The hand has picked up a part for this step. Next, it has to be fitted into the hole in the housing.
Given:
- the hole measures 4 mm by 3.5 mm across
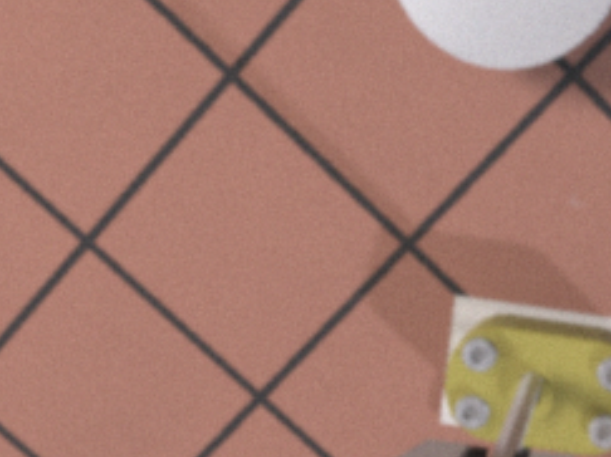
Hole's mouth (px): (530, 398)
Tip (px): (532, 381)
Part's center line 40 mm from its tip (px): (509, 444)
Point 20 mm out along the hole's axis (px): (520, 426)
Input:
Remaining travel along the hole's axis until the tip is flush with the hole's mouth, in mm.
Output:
Hard to tell when looking along the axis: about 0 to 17 mm. A look from the side would settle it.
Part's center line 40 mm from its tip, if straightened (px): (508, 441)
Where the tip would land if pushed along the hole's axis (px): (532, 379)
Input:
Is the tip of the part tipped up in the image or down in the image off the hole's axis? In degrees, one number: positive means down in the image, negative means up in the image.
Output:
-1
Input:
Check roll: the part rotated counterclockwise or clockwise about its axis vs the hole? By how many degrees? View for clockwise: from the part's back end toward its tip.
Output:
Can't tell exactly from this view: probably between 9° clockwise and 20° counterclockwise. I'd look again from closer, or from another side.
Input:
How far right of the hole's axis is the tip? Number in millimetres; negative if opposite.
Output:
0.4
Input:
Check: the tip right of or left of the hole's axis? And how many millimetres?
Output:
Right, 0.4 mm
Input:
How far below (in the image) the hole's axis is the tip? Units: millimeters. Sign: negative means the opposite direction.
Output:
-3.3
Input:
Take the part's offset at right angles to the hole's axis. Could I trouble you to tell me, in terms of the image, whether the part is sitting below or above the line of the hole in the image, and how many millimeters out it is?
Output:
Above, 3.3 mm
